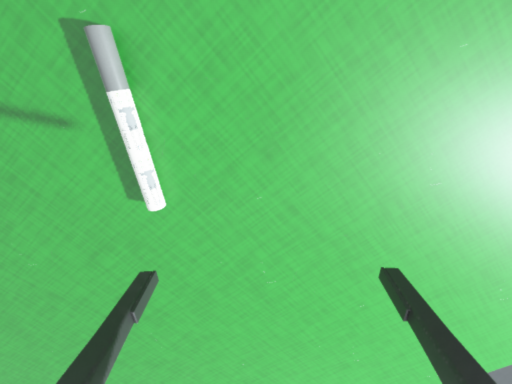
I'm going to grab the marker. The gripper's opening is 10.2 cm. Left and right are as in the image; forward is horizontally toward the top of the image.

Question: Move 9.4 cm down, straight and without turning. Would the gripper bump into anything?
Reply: No
